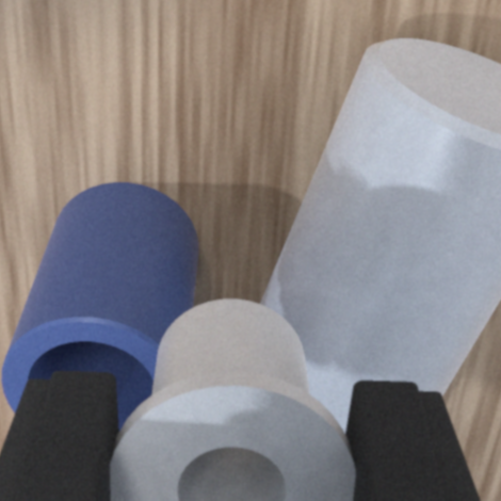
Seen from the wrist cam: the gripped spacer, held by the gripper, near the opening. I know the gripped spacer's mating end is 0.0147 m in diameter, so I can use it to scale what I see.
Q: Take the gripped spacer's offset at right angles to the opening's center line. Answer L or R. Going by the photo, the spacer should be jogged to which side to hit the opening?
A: L
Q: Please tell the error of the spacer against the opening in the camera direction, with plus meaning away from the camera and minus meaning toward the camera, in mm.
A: -13.9 mm
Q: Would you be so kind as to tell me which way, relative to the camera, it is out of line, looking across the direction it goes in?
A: Toward the camera
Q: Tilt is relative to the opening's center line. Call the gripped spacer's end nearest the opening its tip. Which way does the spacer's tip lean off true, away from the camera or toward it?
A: Away
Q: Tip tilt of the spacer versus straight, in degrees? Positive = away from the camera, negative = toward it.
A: +10°
